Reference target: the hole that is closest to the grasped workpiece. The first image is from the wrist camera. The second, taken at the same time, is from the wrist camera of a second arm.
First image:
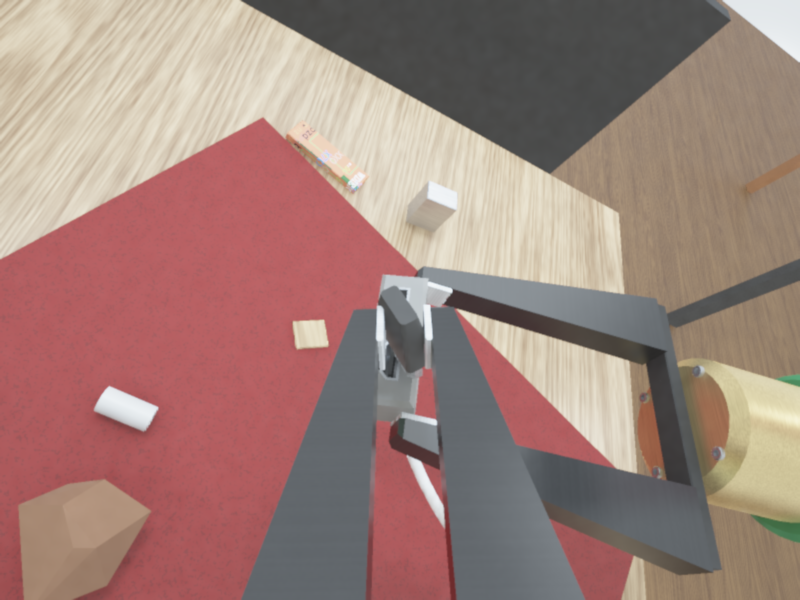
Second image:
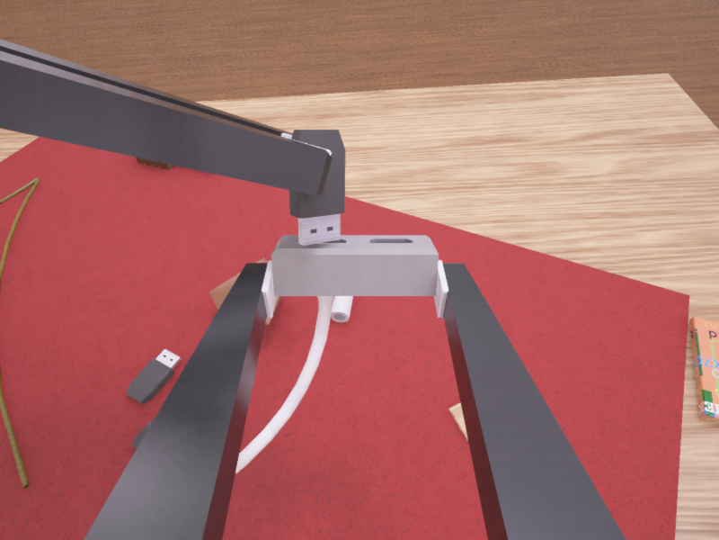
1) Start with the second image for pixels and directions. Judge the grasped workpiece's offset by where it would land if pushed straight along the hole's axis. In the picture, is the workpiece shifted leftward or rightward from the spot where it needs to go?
It's shifted leftward.

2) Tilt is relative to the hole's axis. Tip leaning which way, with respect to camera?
Toward the camera.

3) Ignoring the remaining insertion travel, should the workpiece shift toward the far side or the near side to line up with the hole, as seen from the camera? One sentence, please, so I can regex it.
It should shift toward the far side.
